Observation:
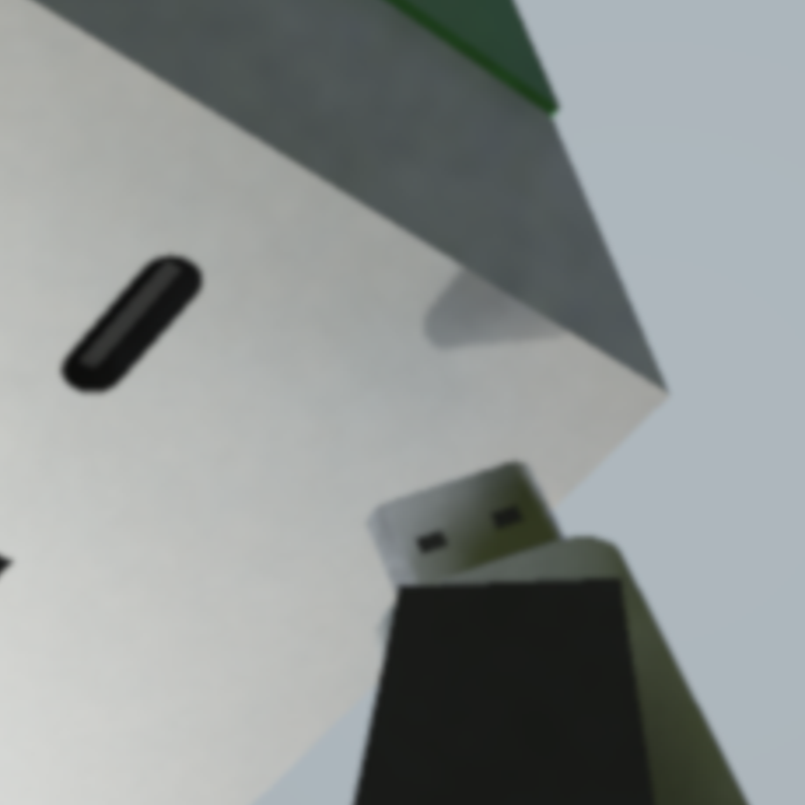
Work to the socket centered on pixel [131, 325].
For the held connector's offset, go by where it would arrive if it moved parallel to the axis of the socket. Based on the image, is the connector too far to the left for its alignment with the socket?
No

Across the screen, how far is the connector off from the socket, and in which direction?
13 mm to the right

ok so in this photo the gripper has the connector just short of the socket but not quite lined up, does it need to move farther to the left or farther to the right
farther to the left

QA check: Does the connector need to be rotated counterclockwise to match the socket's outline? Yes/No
Yes

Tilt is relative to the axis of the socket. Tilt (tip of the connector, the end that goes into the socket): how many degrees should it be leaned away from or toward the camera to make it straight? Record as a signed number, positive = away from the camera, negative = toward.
8°

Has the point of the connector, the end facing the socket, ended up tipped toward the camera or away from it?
Toward the camera

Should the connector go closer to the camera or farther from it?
Closer

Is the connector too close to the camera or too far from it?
Too far

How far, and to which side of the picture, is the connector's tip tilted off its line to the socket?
7° to the left

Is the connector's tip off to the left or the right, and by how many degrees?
The left, 7°

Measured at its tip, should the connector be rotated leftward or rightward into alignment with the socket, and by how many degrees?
Rightward, 7°
